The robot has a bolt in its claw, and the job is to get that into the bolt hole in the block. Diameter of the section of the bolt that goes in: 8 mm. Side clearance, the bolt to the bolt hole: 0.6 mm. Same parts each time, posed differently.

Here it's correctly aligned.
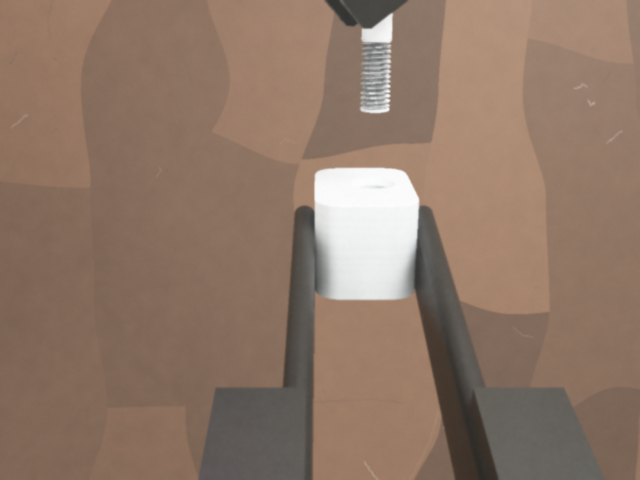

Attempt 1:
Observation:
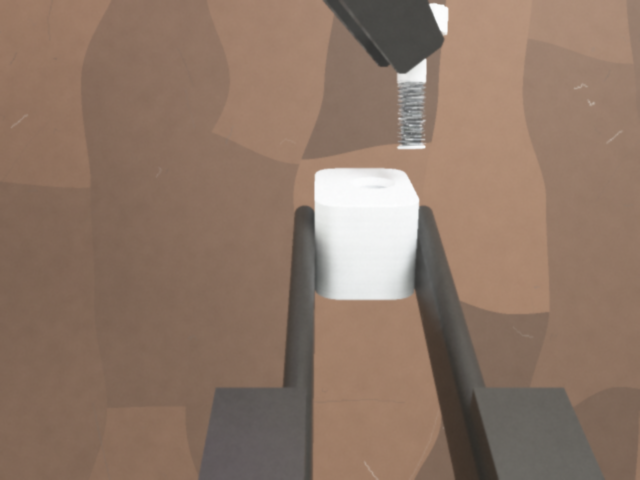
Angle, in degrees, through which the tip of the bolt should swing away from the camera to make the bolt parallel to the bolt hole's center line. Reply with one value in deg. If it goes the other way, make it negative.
11.9

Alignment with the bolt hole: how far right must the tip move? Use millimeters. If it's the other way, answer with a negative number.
-10.4

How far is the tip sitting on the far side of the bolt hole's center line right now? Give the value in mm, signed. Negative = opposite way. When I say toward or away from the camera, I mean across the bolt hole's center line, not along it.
4.7

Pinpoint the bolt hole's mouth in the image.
(372, 183)

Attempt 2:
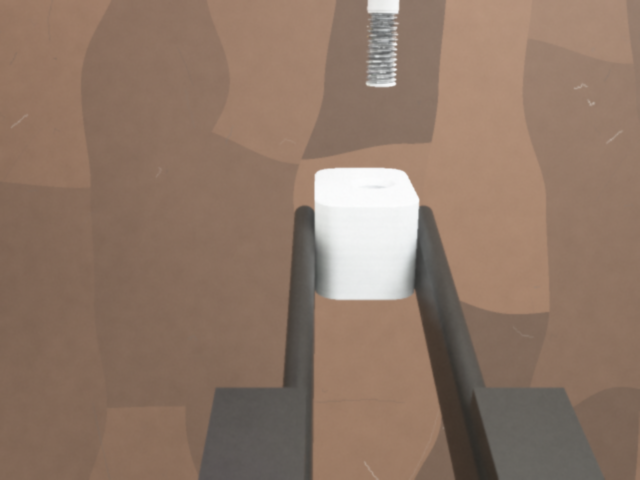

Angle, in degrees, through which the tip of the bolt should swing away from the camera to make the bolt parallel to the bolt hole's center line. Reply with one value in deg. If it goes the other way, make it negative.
0.0

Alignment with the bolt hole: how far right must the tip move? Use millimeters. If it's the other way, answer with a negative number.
-1.4

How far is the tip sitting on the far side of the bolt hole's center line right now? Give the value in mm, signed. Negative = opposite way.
-3.3

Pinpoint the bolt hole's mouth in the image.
(372, 183)

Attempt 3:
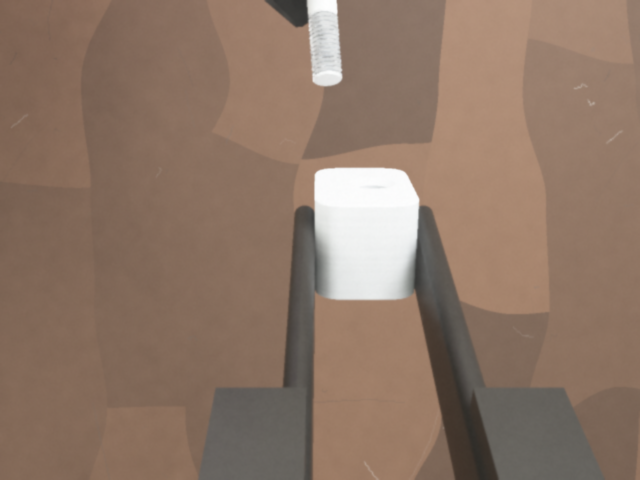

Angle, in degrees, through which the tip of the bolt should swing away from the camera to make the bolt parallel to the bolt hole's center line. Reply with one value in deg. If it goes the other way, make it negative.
30.6

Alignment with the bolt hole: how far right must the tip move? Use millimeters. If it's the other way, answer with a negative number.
12.7

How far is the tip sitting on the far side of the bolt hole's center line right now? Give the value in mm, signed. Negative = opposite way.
-1.7

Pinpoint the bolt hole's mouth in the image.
(372, 183)

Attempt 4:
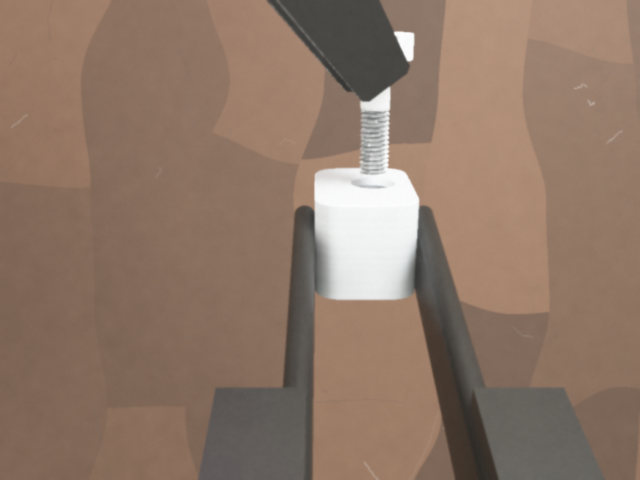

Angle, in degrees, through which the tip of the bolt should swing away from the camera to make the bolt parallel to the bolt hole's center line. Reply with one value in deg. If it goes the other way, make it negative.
0.0

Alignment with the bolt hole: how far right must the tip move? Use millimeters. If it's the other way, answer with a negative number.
-0.2

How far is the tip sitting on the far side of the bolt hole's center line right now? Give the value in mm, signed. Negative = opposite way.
-0.5

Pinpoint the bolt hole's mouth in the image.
(372, 183)

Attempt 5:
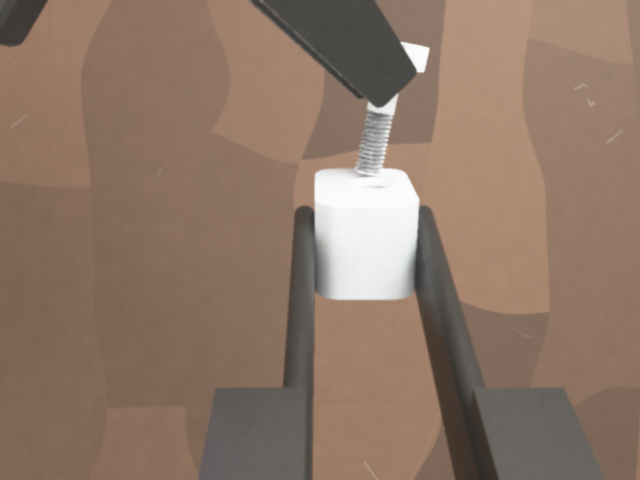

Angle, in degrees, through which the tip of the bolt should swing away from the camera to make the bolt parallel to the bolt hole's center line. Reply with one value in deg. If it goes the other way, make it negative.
2.1

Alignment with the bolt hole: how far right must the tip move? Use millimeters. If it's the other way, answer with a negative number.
1.5

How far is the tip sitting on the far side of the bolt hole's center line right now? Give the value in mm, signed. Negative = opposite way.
9.7

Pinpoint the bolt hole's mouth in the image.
(372, 183)

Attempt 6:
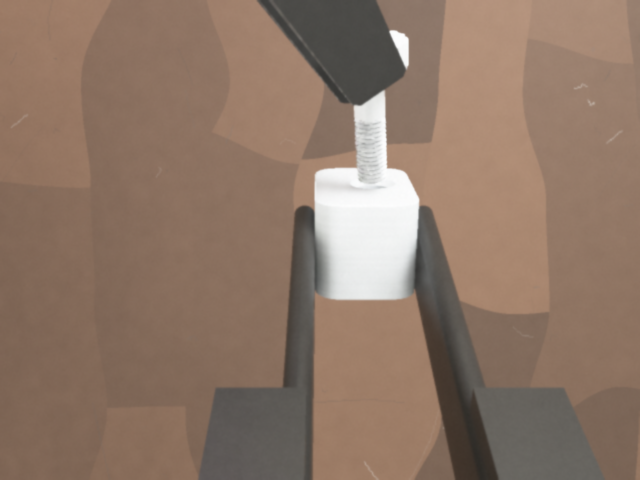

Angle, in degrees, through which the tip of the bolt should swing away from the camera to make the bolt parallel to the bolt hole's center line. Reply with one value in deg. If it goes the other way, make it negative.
-14.2

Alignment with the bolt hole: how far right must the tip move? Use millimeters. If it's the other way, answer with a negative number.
0.3

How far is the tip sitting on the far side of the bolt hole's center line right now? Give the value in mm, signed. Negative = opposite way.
-7.0

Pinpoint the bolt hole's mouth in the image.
(372, 183)

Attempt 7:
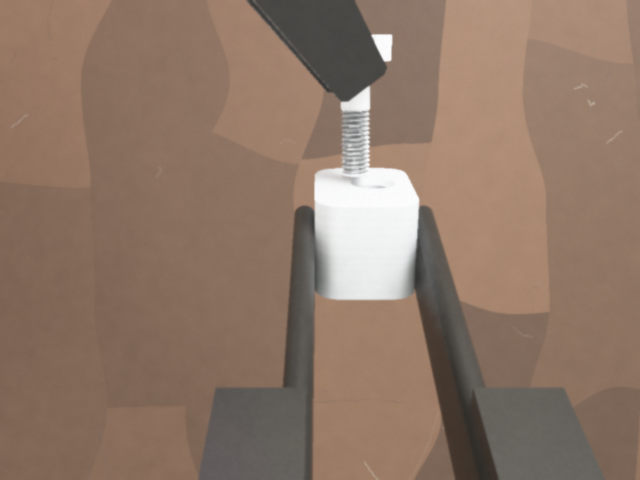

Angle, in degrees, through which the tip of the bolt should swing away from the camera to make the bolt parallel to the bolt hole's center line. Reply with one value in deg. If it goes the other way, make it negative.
2.3

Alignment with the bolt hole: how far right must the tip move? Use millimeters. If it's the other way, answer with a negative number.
4.9

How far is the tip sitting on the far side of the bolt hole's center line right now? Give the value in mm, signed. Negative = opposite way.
1.8

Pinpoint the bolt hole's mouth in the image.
(372, 183)
